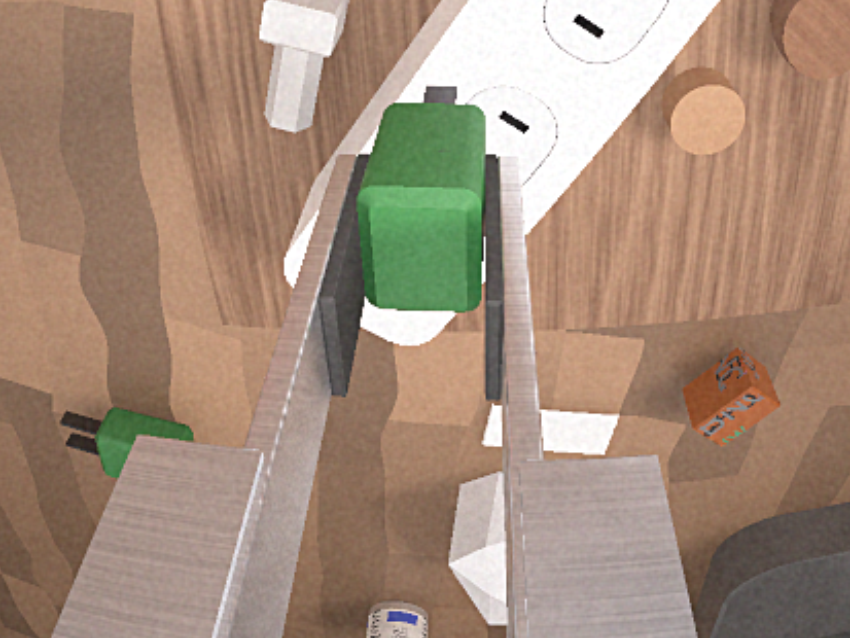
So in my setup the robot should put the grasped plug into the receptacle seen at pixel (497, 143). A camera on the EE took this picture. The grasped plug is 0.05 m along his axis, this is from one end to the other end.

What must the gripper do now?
Twist the grasped plug 34° clockwise, as seen from its rear end. Shift the grasped plug 11.8 mm right and 8.2 mm to the far side. Then guide it straight in.
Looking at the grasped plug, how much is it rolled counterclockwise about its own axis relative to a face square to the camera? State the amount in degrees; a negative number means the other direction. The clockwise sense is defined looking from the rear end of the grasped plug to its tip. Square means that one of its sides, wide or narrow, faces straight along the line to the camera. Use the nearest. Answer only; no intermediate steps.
9
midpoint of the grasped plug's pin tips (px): (442, 116)
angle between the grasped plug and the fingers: 2°
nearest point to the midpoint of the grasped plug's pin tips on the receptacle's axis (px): (497, 154)
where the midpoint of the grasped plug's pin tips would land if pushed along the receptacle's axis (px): (443, 106)
